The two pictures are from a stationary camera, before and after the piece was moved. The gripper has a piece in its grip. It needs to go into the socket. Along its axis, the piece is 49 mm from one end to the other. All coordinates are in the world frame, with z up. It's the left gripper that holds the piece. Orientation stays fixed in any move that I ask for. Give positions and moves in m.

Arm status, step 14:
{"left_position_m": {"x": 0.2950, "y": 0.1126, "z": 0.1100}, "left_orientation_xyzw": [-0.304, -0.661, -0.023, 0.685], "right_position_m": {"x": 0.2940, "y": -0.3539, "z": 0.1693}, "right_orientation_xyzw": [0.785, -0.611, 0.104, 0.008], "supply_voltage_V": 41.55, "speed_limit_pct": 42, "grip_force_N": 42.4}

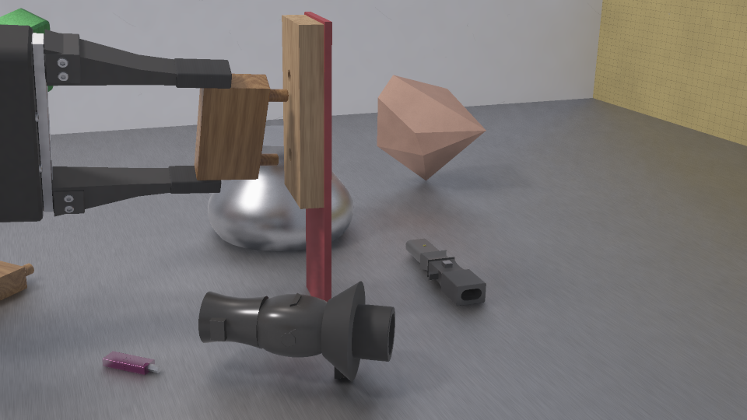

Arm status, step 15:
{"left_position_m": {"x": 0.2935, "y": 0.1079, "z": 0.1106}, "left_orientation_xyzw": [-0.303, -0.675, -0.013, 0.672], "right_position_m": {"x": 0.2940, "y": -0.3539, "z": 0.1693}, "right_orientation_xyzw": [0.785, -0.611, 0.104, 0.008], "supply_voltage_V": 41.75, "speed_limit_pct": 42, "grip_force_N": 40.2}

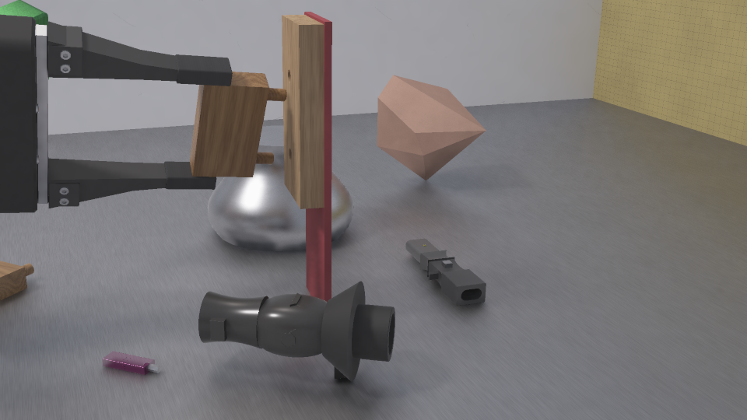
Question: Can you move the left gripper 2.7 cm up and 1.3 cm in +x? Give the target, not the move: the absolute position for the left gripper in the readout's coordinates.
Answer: {"x": 0.3065, "y": 0.1079, "z": 0.1376}

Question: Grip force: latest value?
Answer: 40.2 N
